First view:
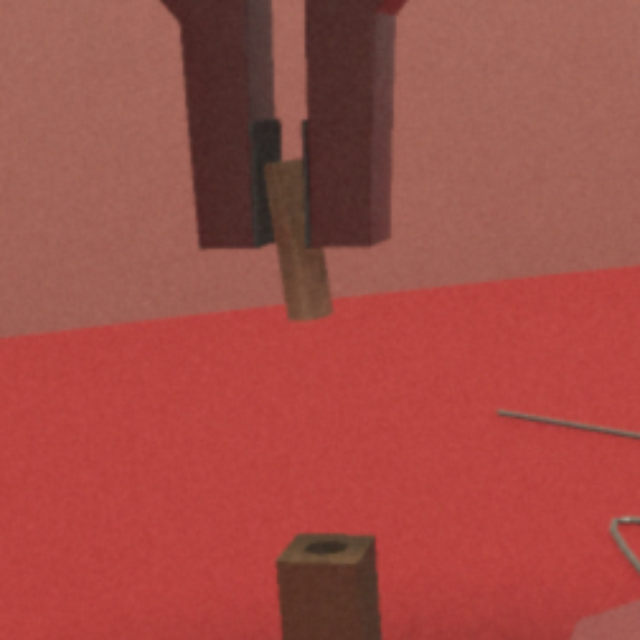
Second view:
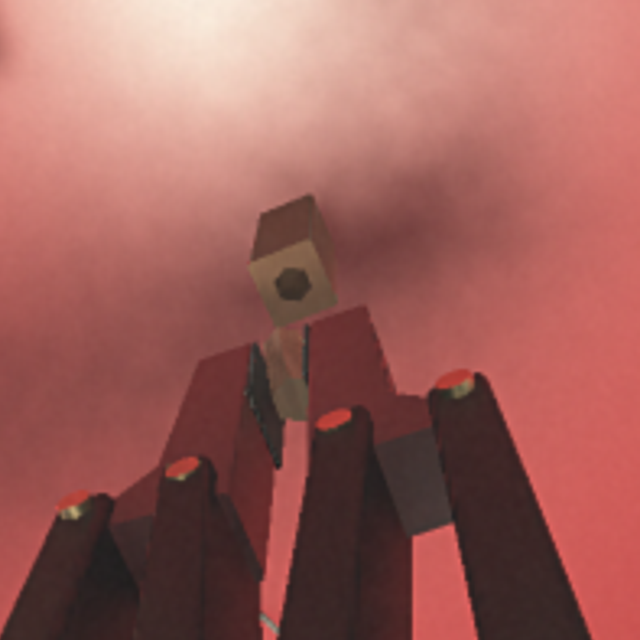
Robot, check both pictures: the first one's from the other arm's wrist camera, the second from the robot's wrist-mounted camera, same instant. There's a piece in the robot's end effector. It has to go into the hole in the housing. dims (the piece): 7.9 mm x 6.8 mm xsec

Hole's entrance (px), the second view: [293, 284]
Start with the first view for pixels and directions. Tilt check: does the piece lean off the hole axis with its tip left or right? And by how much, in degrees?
Right, 6 degrees
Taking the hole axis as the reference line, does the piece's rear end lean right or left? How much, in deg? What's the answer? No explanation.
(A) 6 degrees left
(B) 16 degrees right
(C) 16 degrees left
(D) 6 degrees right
A
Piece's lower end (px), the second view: [284, 347]
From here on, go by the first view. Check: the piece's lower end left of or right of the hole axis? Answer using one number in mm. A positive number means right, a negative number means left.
-0.3
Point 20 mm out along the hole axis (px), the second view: [290, 315]
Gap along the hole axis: 40.5 mm
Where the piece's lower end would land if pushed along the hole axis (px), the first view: [324, 549]
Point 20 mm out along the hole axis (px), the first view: [319, 435]
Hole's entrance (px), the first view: [326, 547]
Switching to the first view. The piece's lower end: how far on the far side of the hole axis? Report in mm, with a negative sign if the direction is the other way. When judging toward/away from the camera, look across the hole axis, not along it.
-1.0
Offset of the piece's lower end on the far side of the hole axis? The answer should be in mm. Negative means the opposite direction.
-1.0
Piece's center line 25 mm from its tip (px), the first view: [287, 168]
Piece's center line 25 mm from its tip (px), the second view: [296, 397]
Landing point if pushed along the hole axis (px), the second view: [291, 280]
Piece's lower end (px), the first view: [311, 317]
